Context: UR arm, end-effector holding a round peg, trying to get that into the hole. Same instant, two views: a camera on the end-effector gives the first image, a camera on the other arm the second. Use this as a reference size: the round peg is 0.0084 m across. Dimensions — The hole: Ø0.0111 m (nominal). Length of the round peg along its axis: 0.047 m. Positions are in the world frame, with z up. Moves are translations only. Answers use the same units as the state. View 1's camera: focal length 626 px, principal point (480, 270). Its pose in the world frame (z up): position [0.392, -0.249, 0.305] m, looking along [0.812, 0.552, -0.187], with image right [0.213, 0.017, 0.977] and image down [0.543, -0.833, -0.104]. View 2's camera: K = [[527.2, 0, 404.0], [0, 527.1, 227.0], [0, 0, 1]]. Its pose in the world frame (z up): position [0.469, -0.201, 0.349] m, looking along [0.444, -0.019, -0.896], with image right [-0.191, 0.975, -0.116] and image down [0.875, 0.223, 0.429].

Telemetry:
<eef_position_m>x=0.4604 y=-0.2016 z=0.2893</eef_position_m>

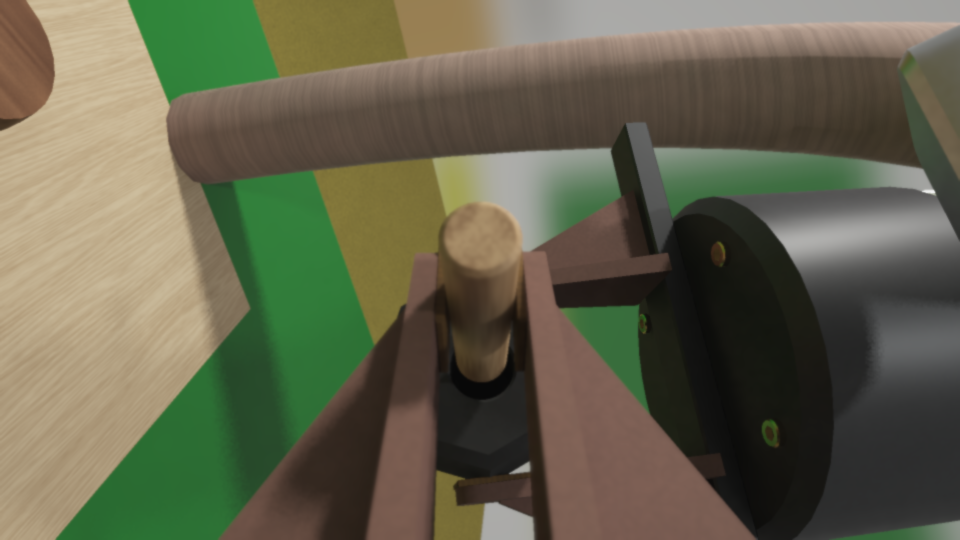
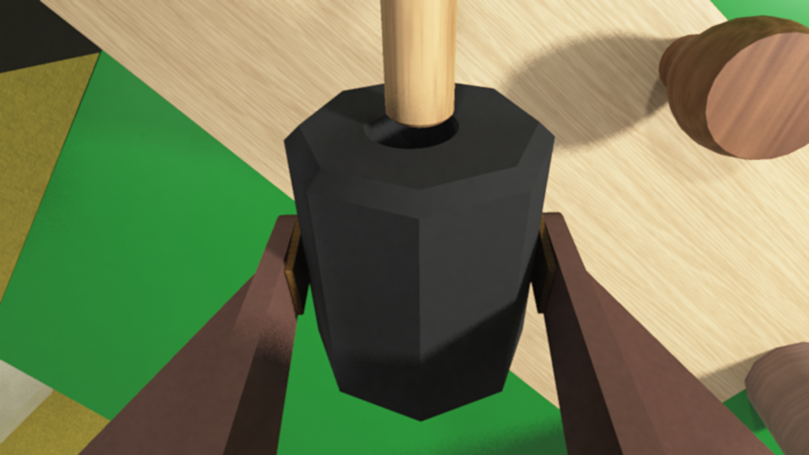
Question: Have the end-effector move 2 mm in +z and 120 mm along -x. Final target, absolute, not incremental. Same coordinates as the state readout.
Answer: x=0.3404 y=-0.2016 z=0.2913
